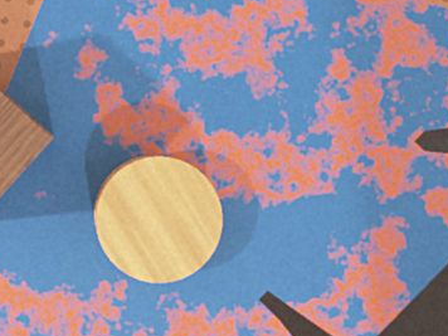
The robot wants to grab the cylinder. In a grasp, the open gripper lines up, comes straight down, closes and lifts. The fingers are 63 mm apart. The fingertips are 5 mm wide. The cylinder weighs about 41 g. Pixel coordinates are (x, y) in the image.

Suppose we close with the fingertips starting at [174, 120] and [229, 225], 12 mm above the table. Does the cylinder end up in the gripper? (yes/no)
no
